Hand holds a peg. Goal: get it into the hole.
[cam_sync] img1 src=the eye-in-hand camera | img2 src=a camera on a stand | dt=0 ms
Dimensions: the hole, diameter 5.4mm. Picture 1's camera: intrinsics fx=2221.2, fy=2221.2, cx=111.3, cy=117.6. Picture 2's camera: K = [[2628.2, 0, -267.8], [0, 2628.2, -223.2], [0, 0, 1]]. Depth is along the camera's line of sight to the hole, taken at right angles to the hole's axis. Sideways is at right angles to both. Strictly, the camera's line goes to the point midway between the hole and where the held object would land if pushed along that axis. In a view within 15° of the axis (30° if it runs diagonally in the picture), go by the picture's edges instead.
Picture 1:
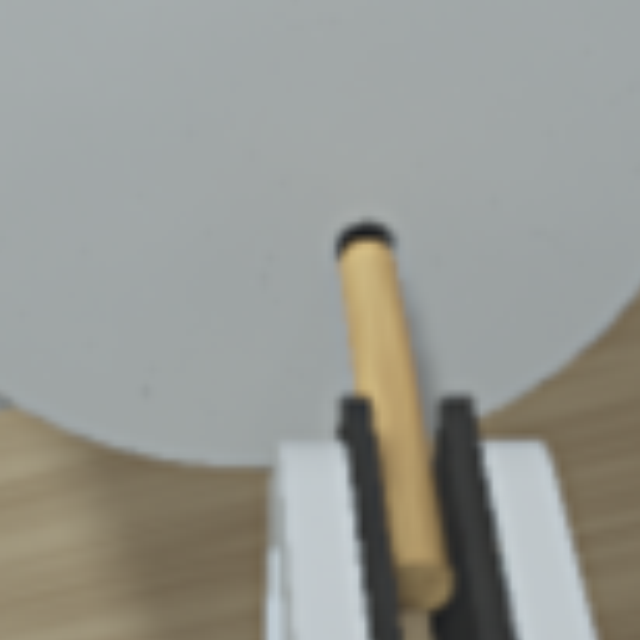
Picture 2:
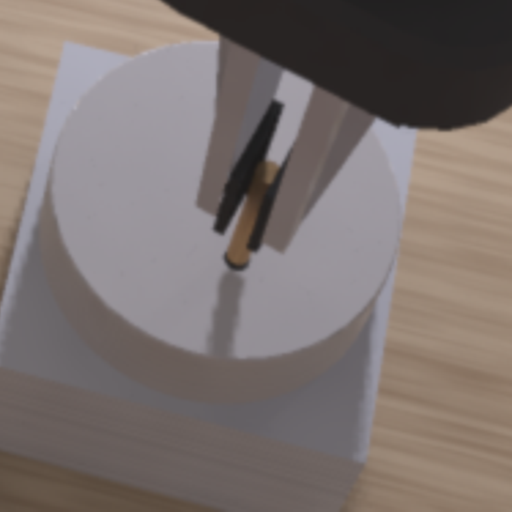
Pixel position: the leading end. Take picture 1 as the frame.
(367, 265)

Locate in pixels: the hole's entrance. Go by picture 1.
(366, 248)

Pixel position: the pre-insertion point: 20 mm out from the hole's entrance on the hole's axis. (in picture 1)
(390, 399)

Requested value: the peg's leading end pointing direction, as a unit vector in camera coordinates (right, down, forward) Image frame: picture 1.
[0.01, -0.53, 0.85]

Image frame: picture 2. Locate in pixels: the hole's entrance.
(236, 258)

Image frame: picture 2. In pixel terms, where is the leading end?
(238, 253)

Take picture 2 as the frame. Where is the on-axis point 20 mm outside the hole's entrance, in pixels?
(252, 217)

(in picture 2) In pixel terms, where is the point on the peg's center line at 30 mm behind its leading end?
(262, 189)

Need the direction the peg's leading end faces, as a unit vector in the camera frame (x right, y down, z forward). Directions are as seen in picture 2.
[0.00, 0.56, 0.83]

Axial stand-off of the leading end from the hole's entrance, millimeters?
2.5 mm

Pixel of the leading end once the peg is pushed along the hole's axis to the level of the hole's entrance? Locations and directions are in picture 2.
(236, 258)

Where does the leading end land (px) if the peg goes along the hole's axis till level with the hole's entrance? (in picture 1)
(364, 248)

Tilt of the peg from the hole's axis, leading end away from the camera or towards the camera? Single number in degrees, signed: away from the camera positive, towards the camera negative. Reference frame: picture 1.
0
